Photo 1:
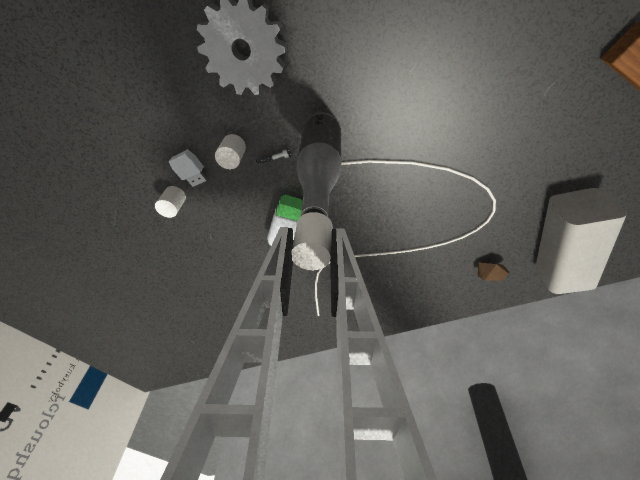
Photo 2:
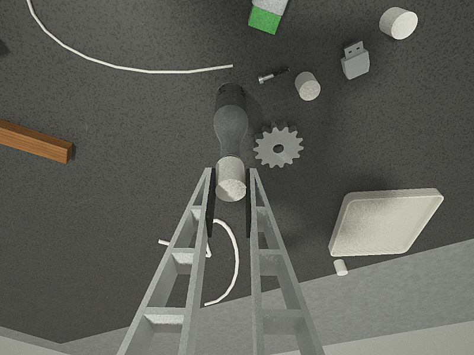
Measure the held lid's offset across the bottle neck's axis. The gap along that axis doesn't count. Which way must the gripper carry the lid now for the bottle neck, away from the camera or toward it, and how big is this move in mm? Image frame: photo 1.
Toward the camera, 1.0 mm.
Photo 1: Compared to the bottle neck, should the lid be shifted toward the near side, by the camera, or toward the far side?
Toward the near side, 1.0 mm.
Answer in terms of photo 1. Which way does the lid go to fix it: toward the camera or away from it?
Toward the camera, 1.0 mm.
